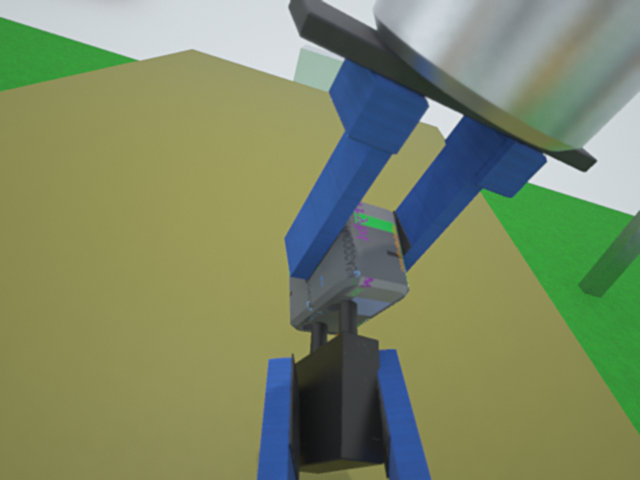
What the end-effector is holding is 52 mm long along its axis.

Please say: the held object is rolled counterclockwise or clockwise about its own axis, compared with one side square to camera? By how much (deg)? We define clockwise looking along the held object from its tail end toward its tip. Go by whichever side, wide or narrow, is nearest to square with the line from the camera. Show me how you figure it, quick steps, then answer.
Across its tip, its midline runs from (325, 312) to (340, 316)
Square to the camera, that would run from (324, 314) to (341, 315)
So it's rolled about 28° clockwise
=> Clockwise, 28 degrees
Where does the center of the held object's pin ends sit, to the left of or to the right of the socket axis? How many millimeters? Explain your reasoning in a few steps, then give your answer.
Tip at (333, 314), socket at (322, 317)
Gap along the axis ≈ 2.3 mm
Pushed straight in, it lands at (332, 309)
Its miss has a component of 10.8 px right
Scale that way ≈ 2.46 px/mm
Offset = 10.8 / 2.46 = 4.4 mm
=> Right, 4.4 mm
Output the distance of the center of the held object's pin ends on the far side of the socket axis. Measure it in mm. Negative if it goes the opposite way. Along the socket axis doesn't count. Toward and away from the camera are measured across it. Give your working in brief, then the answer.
Tip at (333, 314), socket at (322, 317)
Gap along the axis ≈ 2.3 mm
Pushed straight in, it lands at (332, 309)
Its miss has a component of 7.7 px to the near side
Scale that way ≈ 0.93 px/mm
Offset = 7.7 / 0.93 = 8.3 mm
=> -8.3
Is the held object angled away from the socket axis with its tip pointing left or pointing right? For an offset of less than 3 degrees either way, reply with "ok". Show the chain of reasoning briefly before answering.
Tip at (333, 314)
50 mm back along its center line: (328, 459)
If it were straight, that would be at (346, 460)
The difference has a component of 17.2 px left
At about 3.13 px/mm, that's 17.2 / 3.13 = 5.5 mm
Its tail end leans asin(5.5 / 50) = 6° that way, so its tip points right
=> Right
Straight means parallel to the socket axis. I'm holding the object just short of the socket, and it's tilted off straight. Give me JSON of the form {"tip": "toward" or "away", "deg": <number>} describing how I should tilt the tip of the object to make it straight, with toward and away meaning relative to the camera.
{"tip": "toward", "deg": 4}
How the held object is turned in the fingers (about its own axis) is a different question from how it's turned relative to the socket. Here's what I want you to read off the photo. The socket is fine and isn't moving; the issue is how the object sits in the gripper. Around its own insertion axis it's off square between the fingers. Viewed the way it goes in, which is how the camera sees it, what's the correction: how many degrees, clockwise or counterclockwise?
31 degrees counterclockwise
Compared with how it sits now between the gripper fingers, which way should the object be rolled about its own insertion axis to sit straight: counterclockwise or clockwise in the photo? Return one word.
counterclockwise
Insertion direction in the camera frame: [-0.07, -0.84, 0.54]
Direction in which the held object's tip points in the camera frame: [0.05, -0.80, 0.59]
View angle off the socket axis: 69 degrees
